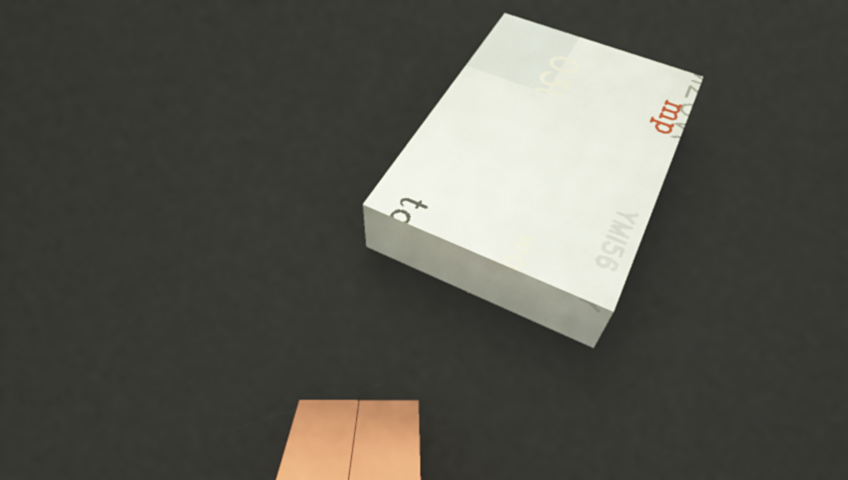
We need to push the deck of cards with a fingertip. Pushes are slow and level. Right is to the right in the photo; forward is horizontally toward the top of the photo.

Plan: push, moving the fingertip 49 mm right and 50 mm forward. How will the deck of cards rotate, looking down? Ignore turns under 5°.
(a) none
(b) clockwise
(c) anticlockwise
c

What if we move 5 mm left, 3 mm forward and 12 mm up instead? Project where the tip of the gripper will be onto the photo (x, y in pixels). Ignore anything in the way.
(330, 384)

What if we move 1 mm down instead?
(359, 420)

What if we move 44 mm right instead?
(557, 419)

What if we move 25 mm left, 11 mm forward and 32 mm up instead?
(220, 296)

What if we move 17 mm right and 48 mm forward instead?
(434, 241)

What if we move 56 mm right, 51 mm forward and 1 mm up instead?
(581, 233)
